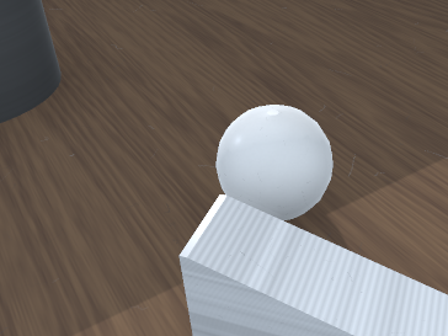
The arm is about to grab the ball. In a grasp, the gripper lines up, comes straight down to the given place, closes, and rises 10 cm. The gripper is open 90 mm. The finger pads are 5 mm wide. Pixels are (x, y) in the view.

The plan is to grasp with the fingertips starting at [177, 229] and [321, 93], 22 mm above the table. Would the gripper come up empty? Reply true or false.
false
